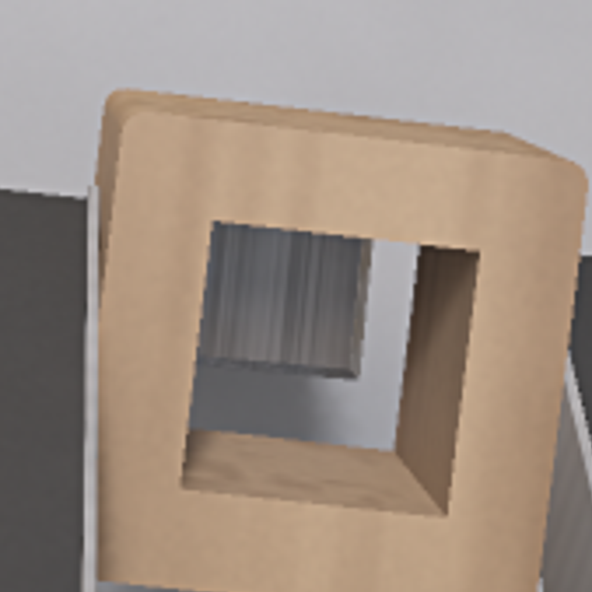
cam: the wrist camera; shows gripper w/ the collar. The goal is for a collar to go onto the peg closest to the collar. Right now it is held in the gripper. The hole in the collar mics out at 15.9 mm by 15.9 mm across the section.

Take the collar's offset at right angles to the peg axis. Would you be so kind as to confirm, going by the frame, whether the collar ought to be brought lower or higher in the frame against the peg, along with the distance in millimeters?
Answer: Higher, 2.1 mm
